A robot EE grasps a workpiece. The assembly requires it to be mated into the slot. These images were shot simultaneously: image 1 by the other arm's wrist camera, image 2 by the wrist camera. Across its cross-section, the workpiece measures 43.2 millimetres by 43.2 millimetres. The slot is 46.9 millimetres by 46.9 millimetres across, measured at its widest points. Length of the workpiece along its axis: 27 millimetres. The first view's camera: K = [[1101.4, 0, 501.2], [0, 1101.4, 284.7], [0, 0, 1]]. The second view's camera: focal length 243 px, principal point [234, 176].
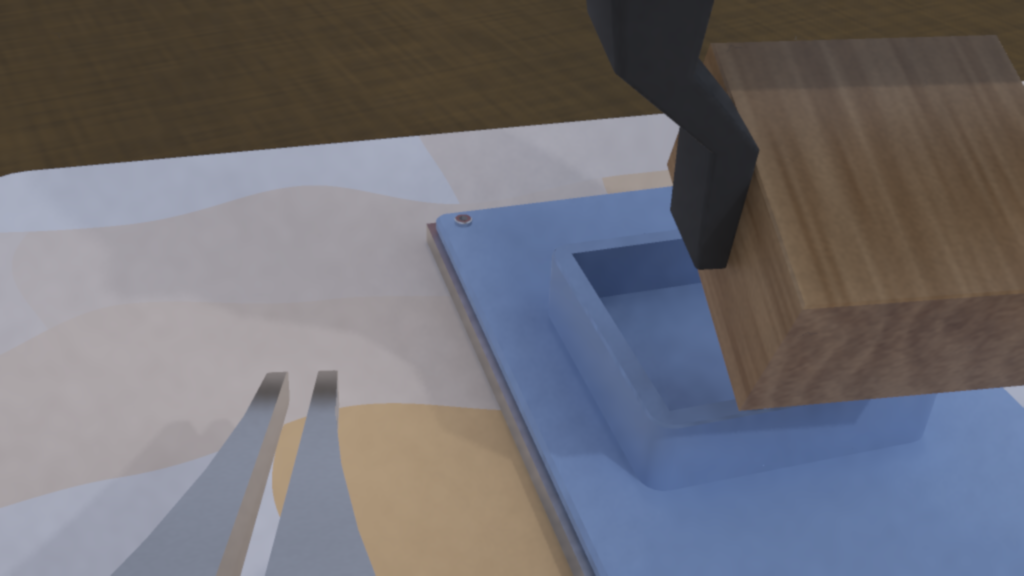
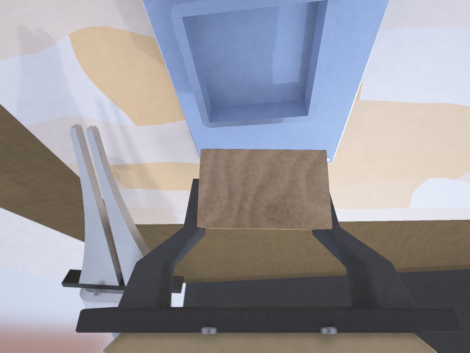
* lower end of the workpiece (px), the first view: [837, 270]
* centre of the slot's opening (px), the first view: [736, 306]
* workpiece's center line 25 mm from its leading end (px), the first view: [905, 163]
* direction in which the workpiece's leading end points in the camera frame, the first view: [-0.11, 0.55, 0.83]
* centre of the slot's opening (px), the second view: [255, 75]
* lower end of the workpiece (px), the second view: [257, 165]
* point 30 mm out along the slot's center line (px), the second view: [258, 128]
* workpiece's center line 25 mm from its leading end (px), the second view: [258, 224]
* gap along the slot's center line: 25 mm
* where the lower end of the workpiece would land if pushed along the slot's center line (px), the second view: [256, 124]
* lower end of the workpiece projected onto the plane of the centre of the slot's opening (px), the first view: [804, 399]

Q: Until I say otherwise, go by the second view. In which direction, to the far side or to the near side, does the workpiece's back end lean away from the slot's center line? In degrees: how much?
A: far side, 21.7°

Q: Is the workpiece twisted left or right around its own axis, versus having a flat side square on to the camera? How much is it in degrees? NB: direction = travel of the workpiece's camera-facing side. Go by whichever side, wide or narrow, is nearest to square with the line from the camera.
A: right, 5.1°

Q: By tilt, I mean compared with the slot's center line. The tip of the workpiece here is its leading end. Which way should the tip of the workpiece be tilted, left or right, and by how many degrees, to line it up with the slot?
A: Left, 1.8 degrees

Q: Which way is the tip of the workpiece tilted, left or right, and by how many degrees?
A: Right, 1.8 degrees

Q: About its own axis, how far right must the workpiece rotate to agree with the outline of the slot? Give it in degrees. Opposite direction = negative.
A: -6.5

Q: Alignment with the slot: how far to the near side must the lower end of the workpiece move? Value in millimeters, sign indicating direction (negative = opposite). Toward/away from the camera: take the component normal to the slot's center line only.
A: +26

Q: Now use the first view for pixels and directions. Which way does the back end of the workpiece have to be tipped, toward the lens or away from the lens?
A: Away from the lens

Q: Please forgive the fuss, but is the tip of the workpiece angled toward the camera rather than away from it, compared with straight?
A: No

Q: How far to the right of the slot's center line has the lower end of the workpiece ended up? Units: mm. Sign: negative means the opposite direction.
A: +14
